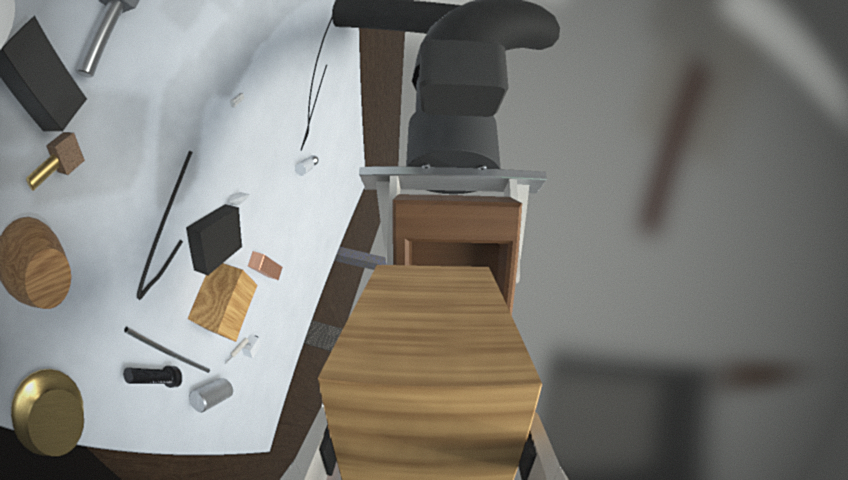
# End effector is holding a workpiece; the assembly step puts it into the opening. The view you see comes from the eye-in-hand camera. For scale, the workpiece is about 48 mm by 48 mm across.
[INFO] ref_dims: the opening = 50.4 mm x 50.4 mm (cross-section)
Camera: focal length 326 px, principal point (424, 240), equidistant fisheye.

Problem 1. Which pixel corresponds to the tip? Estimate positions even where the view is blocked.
(431, 315)
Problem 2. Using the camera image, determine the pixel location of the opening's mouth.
(457, 290)
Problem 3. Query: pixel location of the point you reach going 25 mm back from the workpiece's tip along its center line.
(430, 345)
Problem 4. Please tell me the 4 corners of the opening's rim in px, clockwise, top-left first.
(408, 242), (509, 244), (500, 332), (409, 331)
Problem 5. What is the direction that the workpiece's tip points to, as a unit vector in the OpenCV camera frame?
[0.03, -0.24, 0.97]
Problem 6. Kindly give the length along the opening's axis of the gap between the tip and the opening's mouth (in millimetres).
24.4
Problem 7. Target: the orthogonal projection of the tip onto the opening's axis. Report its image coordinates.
(460, 311)
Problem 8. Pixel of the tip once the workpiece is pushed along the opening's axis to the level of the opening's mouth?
(432, 294)
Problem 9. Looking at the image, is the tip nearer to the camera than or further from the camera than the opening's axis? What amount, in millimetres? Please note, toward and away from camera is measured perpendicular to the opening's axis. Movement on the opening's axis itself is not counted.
1.3 mm further
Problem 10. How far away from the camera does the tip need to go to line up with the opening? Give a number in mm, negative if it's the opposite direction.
-1.3
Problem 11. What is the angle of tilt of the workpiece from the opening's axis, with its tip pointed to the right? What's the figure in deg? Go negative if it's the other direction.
0
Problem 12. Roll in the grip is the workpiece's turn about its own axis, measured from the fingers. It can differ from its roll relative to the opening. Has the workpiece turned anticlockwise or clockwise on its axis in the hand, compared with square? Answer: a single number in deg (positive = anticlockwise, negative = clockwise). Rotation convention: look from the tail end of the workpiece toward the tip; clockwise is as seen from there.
0
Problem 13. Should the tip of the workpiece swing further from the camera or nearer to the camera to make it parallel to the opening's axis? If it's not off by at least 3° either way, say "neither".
neither
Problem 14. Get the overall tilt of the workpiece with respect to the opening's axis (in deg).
0
